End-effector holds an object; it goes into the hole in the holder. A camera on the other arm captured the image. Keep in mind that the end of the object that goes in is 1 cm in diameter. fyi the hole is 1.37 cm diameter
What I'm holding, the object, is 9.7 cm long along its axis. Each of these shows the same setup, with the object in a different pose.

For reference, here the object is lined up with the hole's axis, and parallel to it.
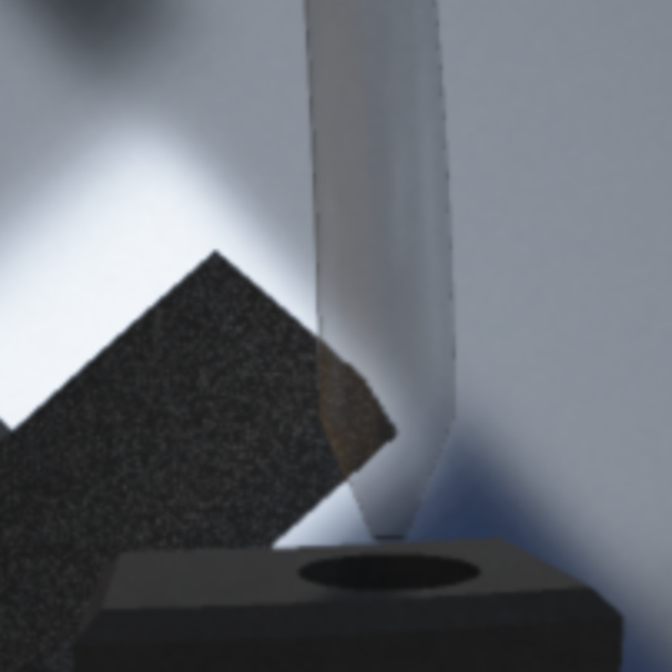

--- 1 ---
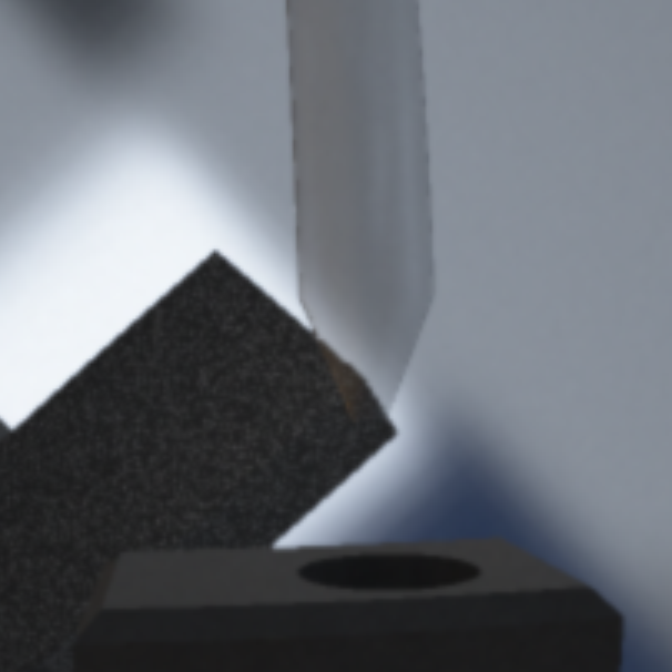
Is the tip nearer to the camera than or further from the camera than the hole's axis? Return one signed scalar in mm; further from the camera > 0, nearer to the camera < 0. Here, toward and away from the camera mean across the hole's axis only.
0.4
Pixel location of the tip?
(369, 419)

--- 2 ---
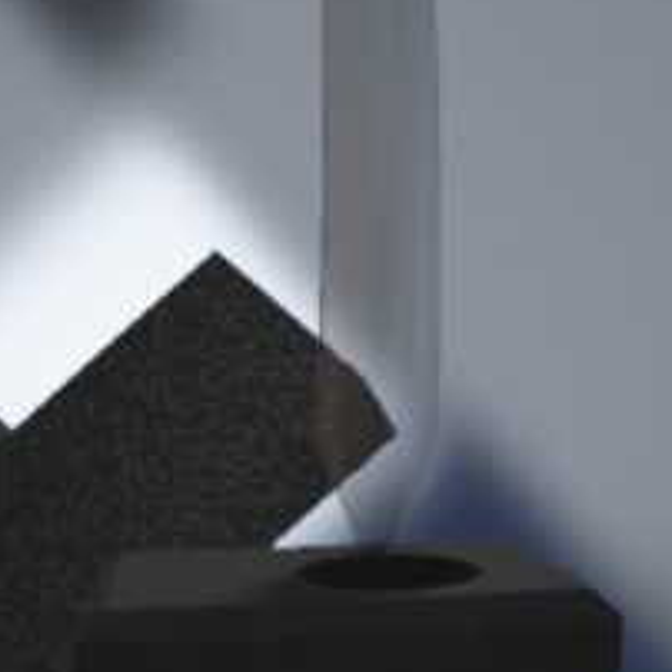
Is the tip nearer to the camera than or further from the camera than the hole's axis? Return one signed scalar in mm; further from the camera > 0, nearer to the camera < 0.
7.8
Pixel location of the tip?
(373, 547)

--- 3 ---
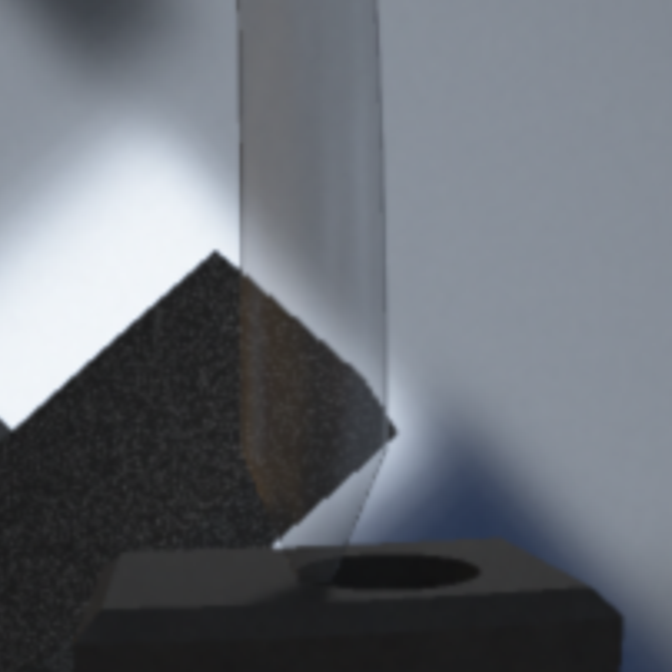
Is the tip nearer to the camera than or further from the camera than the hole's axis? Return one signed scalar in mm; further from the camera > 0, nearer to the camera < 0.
-4.7
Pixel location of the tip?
(313, 579)

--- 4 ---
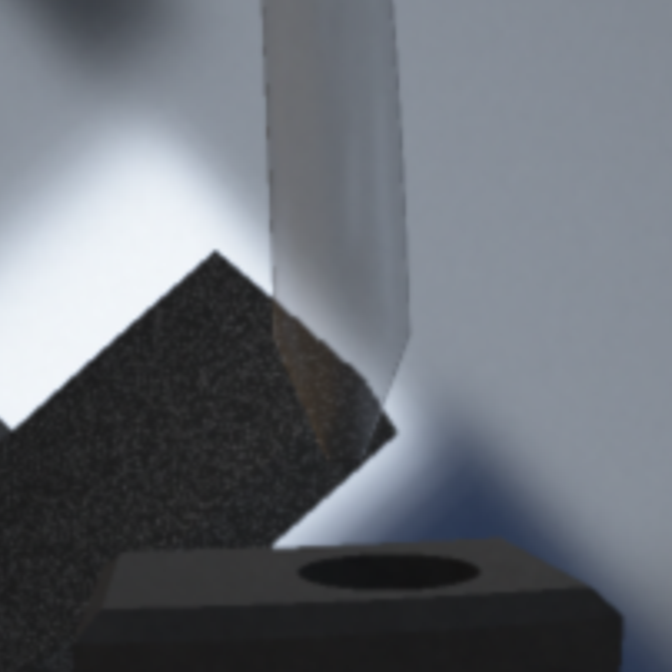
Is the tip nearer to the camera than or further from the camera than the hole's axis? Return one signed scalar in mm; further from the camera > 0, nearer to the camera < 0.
0.1
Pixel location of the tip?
(344, 460)

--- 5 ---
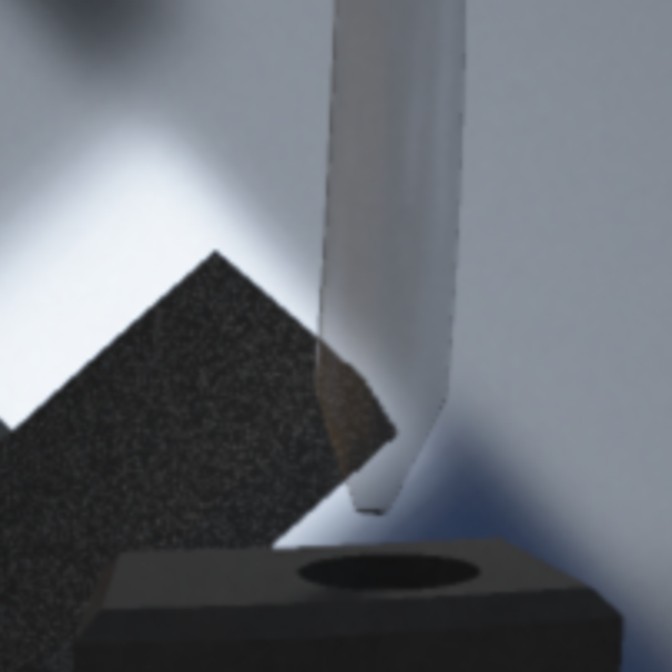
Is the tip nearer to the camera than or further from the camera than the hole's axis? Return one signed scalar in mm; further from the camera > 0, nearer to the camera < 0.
1.9
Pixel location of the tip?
(371, 511)

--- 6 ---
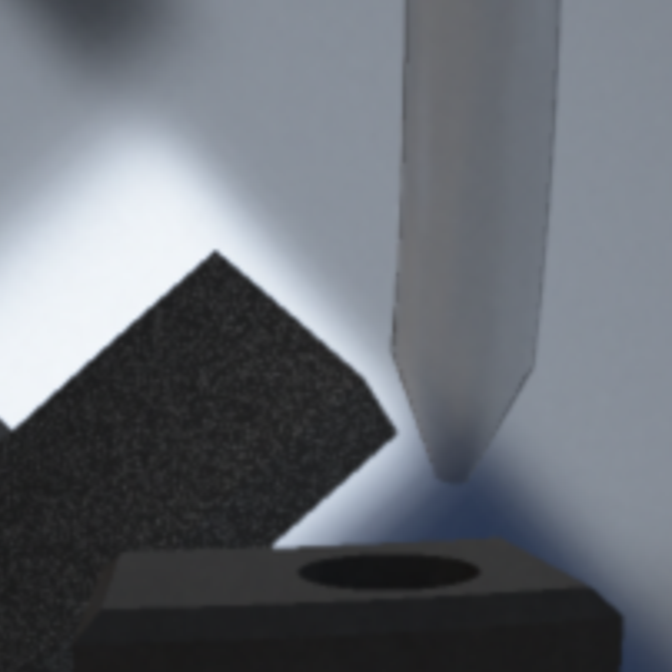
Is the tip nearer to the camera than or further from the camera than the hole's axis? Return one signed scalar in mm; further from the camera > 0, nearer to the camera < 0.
-1.3
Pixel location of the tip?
(451, 476)
